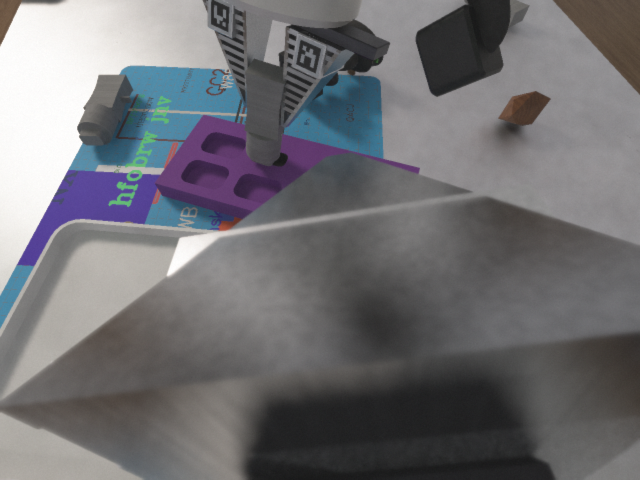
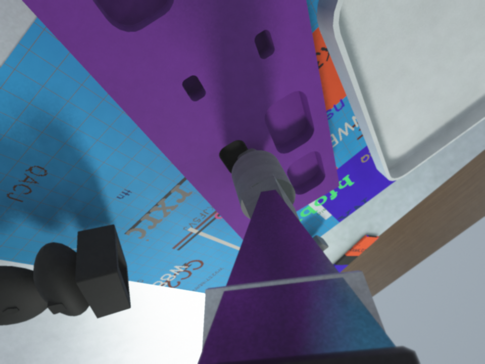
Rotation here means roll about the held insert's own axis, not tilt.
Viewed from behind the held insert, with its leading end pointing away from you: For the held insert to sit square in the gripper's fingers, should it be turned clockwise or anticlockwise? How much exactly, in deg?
18° clockwise
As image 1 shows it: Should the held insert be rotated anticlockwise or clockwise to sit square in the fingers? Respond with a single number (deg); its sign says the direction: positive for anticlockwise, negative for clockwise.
-18
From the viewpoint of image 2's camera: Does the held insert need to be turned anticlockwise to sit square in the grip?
No
